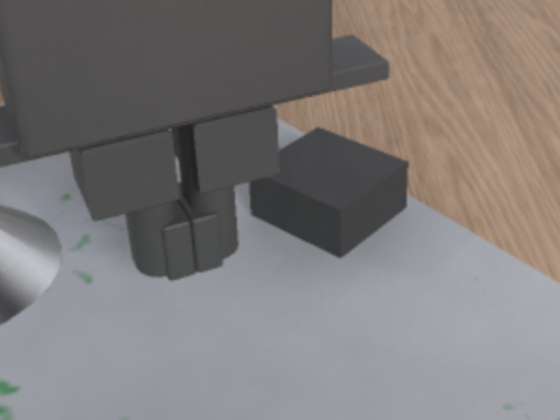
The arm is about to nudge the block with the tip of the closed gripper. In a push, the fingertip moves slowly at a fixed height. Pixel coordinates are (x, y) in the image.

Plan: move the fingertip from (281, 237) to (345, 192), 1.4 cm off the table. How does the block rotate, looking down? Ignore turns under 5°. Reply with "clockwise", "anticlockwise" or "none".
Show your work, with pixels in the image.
In the image, it goes mostly right.
The center of mass is at (328, 188). Projected to the push's height, it's at (328, 179).
The push's line passes below the center of mass.
Pushing right, below the center of mass, turns it counterclockwise.
Answer: anticlockwise
